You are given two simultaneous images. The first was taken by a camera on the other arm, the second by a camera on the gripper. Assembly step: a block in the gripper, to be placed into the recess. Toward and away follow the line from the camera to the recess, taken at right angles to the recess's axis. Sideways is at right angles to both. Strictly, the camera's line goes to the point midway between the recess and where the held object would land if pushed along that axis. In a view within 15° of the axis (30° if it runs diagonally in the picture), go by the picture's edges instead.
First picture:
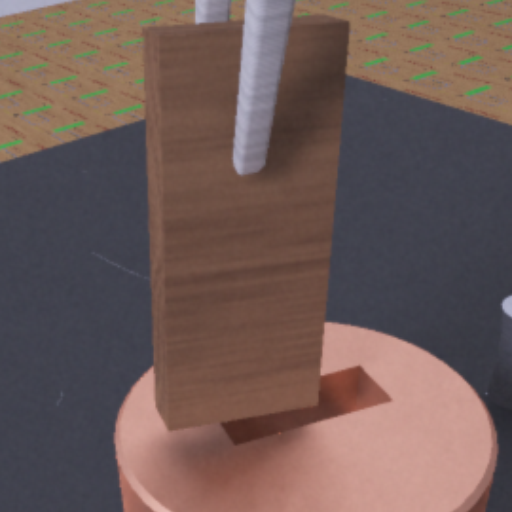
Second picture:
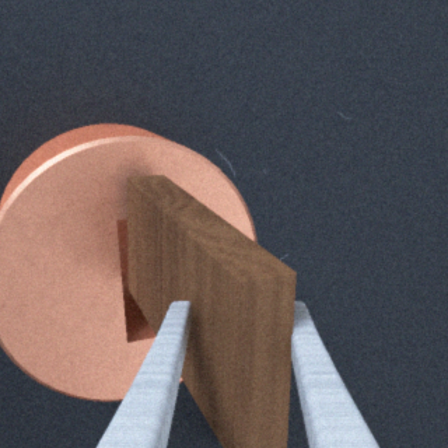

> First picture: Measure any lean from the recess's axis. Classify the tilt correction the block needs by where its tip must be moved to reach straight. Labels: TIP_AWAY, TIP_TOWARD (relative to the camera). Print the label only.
TIP_AWAY
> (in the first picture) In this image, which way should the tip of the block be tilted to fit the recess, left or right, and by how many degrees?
Right, 1.8 degrees
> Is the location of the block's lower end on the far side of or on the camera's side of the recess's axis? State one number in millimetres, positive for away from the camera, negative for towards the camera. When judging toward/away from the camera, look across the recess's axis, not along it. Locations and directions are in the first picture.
-6.9
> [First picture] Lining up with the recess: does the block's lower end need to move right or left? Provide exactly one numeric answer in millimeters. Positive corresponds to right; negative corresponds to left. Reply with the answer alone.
+14.6
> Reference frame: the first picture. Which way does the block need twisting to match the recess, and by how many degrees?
Counterclockwise, 3.1°
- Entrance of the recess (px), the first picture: [300, 403]
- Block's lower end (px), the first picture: [236, 406]
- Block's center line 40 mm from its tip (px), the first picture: [240, 236]
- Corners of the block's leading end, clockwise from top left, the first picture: [155, 406], [298, 382], [317, 405], [168, 431]
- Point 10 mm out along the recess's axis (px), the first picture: [301, 368]
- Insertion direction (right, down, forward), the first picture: [0.08, 0.78, 0.62]
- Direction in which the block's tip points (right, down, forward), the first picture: [0.03, 0.84, 0.53]
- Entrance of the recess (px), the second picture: [147, 278]
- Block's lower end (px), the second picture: [145, 232]
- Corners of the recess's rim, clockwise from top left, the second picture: [116, 220], [167, 213], [176, 333], [127, 343]
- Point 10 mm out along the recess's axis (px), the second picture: [153, 289]
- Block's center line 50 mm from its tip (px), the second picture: [205, 301]
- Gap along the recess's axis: 4.3 mm
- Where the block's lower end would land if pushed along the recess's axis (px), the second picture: [143, 228]
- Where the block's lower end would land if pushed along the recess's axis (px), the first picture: [236, 421]
